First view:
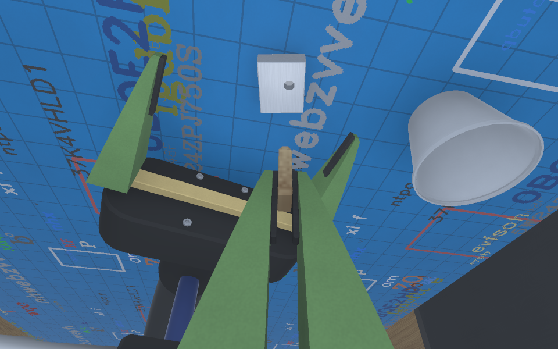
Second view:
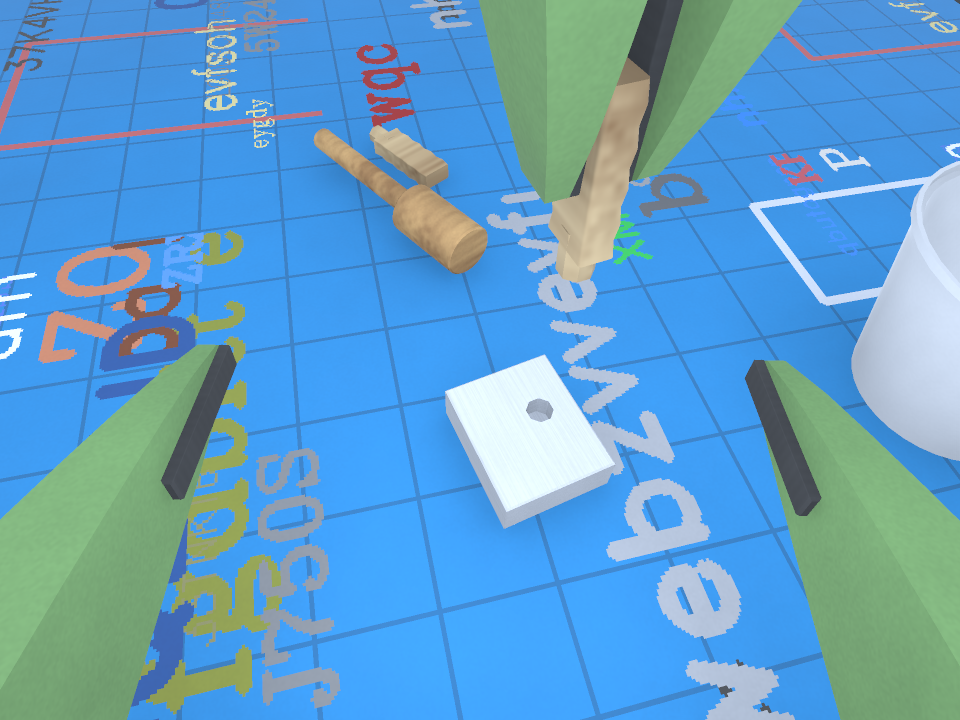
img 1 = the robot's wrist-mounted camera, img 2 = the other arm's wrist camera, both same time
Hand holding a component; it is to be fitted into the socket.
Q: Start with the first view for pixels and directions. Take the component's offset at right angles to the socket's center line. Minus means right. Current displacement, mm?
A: 2.5 mm

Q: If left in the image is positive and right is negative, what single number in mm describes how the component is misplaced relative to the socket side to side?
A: +2.5 mm

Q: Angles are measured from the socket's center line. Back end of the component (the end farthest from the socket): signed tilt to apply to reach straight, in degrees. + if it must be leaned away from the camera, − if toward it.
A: 3°

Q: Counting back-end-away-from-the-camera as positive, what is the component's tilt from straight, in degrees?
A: -3 degrees

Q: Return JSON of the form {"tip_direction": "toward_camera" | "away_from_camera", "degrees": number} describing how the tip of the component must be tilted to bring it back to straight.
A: {"tip_direction": "toward_camera", "degrees": 3}

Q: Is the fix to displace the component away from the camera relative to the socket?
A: No
